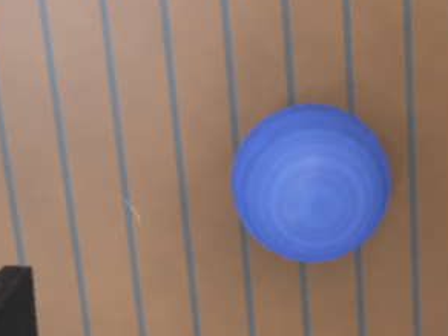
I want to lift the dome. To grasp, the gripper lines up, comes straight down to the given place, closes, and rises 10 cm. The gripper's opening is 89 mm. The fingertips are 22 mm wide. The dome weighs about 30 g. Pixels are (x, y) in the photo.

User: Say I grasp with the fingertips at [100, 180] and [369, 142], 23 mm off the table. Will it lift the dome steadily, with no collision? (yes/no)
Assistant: no
